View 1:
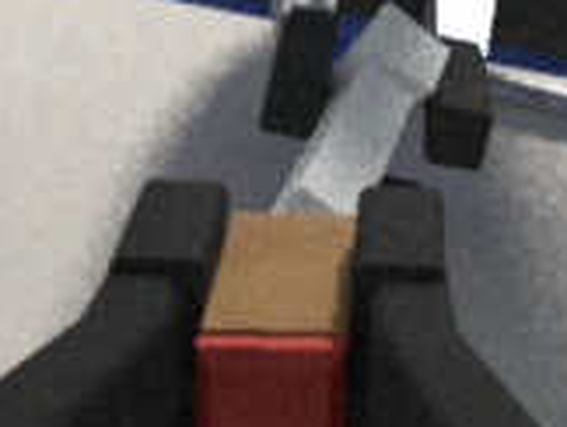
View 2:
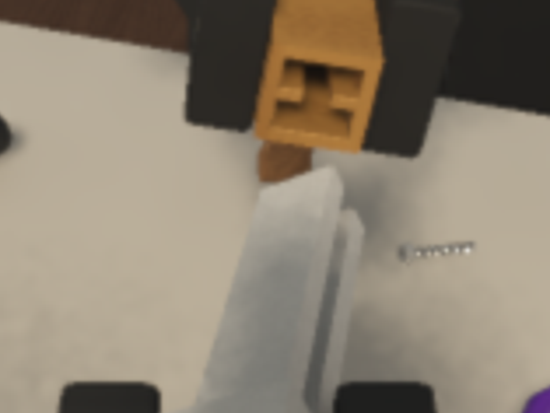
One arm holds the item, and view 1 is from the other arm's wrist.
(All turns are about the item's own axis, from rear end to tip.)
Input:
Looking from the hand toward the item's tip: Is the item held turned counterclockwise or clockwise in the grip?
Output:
Counterclockwise
